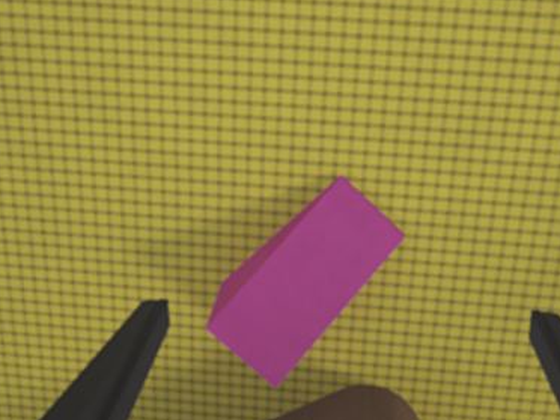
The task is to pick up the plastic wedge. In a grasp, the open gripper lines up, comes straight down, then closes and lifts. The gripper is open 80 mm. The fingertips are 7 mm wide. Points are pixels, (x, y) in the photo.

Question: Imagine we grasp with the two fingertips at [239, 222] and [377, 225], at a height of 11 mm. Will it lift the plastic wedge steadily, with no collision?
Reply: No.
